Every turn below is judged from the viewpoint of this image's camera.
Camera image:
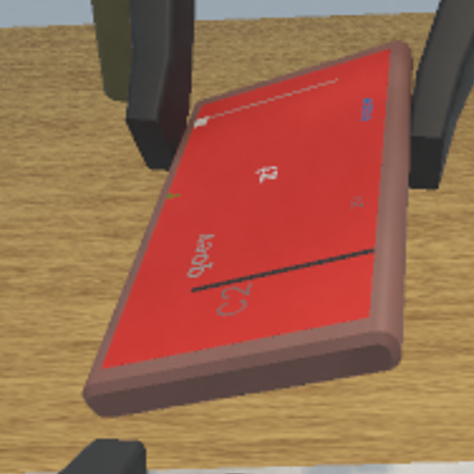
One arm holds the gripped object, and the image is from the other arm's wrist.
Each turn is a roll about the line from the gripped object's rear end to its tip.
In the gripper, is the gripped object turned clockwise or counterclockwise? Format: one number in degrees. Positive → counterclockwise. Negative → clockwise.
17
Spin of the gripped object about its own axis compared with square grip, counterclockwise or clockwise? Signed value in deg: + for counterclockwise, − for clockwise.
17
